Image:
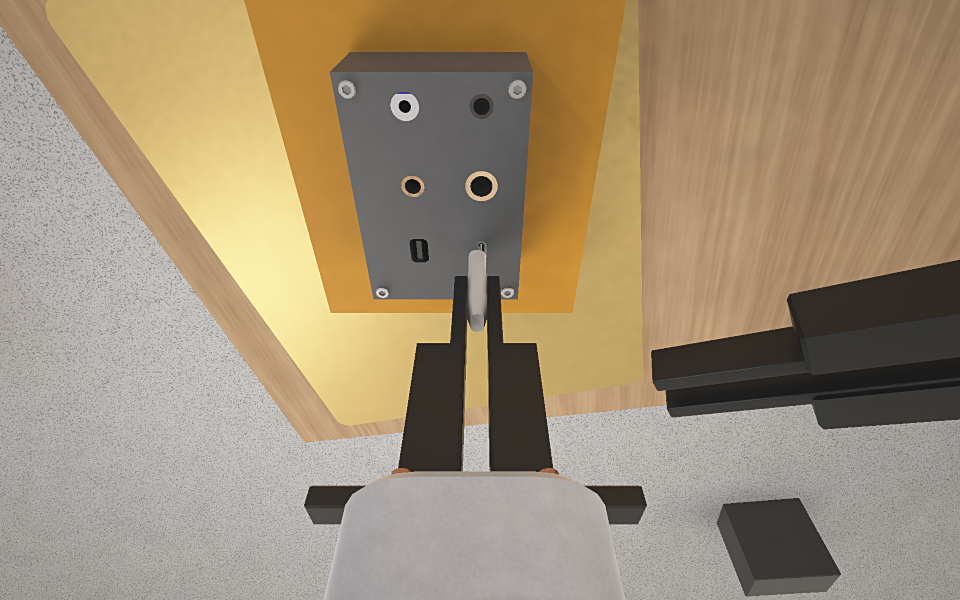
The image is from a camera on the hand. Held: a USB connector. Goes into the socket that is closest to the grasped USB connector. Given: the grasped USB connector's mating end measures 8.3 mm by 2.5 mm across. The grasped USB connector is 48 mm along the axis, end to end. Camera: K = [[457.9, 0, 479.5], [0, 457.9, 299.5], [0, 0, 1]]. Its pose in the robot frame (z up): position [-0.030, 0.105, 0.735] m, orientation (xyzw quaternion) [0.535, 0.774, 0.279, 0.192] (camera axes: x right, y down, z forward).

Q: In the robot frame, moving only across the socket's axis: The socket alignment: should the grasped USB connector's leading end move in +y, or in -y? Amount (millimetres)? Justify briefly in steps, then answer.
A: Move right ≈ 1.9 mm, along [-0.35, 0.94, 0.00]
Move away from the camera ≈ -0.5 mm, along [0.94, 0.35, 0.00]
y: 1.9 × 0.94 + -0.5 × 0.35 = 1.6 mm
=> +y, 1.6 mm

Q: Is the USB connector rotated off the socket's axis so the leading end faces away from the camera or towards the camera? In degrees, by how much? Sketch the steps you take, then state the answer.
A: If it were straight, the USB connector would be seen about 34° from end-on
It's seen about 34° from end-on
Its rear end leans 34 - 34 = 0°
=> 0°

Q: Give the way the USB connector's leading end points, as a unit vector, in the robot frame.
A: [0.00, 0.00, -1.00]

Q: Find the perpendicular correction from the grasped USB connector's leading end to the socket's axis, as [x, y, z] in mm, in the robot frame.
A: [-1.1, 1.6, 0.0]

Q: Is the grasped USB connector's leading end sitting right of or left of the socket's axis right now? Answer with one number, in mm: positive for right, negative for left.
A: -1.9

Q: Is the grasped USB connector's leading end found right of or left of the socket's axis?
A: Left

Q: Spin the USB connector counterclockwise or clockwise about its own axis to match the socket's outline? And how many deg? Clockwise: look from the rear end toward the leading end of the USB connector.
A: 0°

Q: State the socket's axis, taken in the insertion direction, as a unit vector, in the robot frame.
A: [0.00, 0.00, -1.00]
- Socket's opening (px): [481, 250]
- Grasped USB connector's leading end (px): [477, 253]
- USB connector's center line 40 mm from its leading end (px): [477, 309]
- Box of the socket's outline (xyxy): [478, 243, 484, 258]
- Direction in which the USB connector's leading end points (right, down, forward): [0.00, -0.64, 0.77]
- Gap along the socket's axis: 1.1 mm
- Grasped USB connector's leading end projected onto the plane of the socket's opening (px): [477, 251]
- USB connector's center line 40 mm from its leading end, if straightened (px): [476, 309]
